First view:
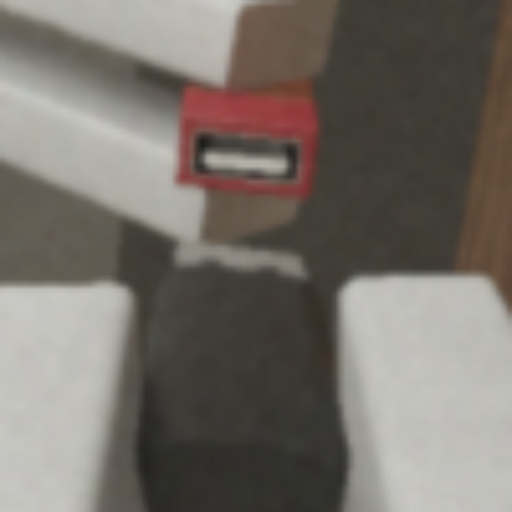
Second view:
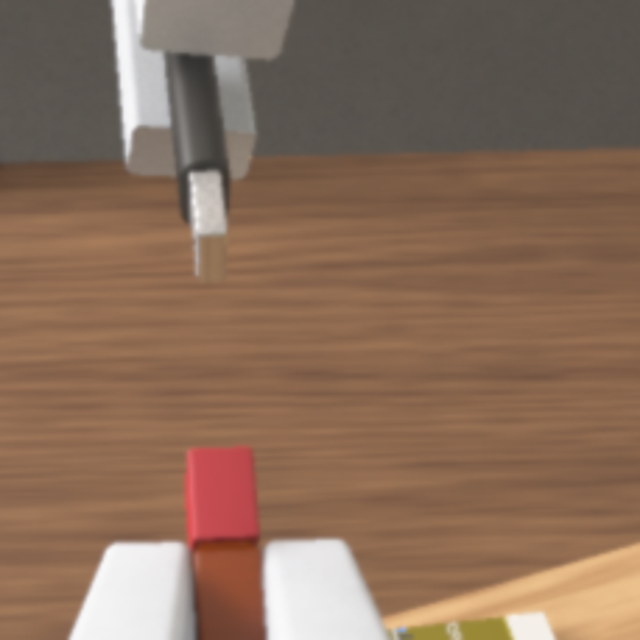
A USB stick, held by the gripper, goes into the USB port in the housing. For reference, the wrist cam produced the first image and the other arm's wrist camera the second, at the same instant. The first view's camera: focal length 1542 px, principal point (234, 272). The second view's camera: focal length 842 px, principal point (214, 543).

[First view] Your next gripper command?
Tilt the USB stick's rear end 2° away from the camera, pivoting on its tip. Turn it 2° counterclockwise, as seen from its rear end. Shift the USB stick 0.001 m right and 0.001 m toward the camera. Then slide it straight in.

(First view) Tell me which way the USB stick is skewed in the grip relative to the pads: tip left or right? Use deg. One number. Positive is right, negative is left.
0

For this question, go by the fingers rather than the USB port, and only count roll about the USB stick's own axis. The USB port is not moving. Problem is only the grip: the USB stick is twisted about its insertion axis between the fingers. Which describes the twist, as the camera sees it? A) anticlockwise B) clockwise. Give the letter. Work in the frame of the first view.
B

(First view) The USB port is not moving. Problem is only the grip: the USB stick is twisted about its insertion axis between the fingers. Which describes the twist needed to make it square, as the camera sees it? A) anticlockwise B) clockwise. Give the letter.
A
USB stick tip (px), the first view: (237, 269)
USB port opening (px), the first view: (246, 157)
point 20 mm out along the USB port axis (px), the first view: (245, 207)
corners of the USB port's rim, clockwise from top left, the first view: (195, 132), (300, 142), (296, 182), (192, 172)
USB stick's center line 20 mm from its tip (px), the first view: (239, 340)
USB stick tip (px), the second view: (212, 259)
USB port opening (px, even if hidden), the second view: (217, 470)
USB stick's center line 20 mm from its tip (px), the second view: (200, 158)
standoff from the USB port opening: 0.036 m
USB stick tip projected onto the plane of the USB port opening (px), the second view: (227, 468)
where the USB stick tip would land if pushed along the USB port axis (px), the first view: (240, 169)

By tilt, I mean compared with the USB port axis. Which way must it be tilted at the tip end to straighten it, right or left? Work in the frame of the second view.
left

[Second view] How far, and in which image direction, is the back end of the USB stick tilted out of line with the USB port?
2° to the left
